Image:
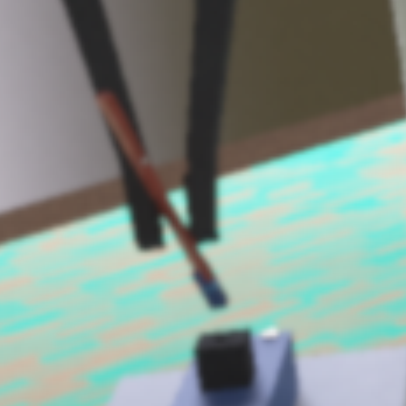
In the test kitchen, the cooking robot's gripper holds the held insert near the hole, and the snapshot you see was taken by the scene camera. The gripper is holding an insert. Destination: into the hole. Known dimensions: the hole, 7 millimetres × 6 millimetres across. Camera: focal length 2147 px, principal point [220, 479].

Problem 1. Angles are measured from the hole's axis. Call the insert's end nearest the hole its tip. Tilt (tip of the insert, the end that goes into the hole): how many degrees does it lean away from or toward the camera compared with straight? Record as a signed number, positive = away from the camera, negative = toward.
6°
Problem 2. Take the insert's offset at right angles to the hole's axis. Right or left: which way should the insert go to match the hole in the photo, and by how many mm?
Left, 1.5 mm
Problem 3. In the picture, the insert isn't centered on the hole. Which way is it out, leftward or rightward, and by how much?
Rightward, 1.5 mm
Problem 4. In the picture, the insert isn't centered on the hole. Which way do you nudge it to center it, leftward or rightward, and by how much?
Leftward, 1.5 mm
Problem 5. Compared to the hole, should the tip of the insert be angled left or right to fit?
Left.
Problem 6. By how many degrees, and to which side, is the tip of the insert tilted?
20° to the right
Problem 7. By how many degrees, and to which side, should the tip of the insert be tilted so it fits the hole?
20° to the left
